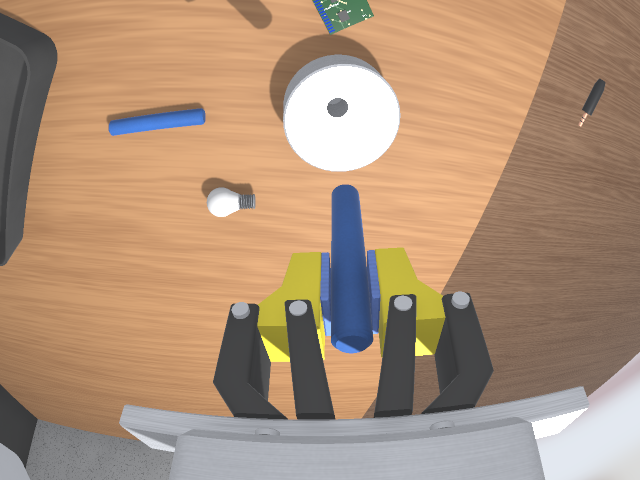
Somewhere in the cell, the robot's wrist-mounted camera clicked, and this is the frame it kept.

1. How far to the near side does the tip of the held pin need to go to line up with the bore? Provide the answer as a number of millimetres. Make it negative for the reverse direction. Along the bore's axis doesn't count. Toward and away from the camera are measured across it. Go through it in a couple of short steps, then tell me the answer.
Tip at (345, 194), bore at (337, 107)
Gap along the axis ≈ 84.5 mm
Pushed straight in, it lands at (325, 118)
Its miss has a component of 6.5 px to the far side
Scale that way ≈ 1.5 px/mm
Offset = 6.5 / 1.5 = 4.3 mm
Answer: 4.3

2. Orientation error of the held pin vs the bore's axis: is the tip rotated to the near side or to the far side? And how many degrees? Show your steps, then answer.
Tip at (345, 194)
50 mm back along its center line: (349, 284)
If it were straight, that would be at (367, 285)
The difference has a component of 4.7 px to the near side
At about 2.12 px/mm, that's 4.7 / 2.12 = 2.2 mm
Its rear end leans asin(2.2 / 50) = 3° that way, so its tip points to the far side
Answer: 3 degrees to the far side

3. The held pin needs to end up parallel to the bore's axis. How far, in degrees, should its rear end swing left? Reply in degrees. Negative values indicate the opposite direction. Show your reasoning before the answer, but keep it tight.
Tip at (345, 194)
50 mm back along its center line: (349, 284)
If it were straight, that would be at (367, 285)
The difference has a component of 16.5 px left
At about 3.25 px/mm, that's 16.5 / 3.25 = 5.1 mm
Its rear end leans asin(5.1 / 50) = 6° that way, so its tip points right
Answer: -6
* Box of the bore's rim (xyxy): [326, 97, 348, 117]
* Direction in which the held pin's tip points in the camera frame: [0.03, -0.65, 0.76]
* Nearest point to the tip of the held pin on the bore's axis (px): (364, 179)
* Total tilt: 6 degrees
